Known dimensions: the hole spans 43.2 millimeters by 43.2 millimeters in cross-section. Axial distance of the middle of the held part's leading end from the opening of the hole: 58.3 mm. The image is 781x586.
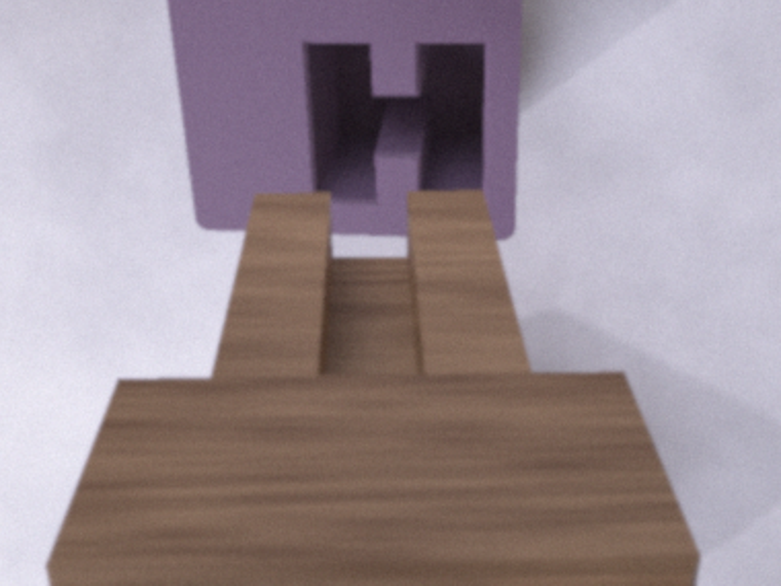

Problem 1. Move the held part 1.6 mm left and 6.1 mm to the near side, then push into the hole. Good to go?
No. Swing the held part's back end 7 degrees left and 2 degrees to the far side, pivoting on its tip. Then make that move, and guide it straight in.
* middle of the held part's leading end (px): (370, 284)
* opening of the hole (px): (396, 126)
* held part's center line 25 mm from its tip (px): (371, 373)
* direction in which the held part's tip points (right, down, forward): [-0.01, -0.37, 0.93]
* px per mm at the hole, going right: 4.0
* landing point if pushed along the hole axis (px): (398, 149)
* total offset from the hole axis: 6.3 mm
